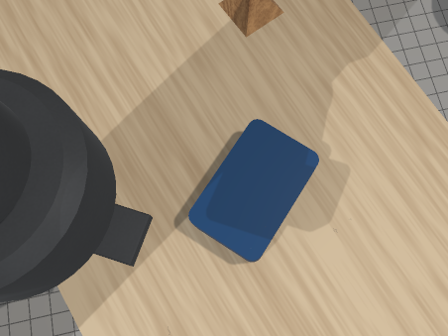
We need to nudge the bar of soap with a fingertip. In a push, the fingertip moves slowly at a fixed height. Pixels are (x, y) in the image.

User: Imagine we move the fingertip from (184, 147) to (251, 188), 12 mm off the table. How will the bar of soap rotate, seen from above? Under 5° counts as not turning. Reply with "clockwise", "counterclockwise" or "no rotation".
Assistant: no rotation
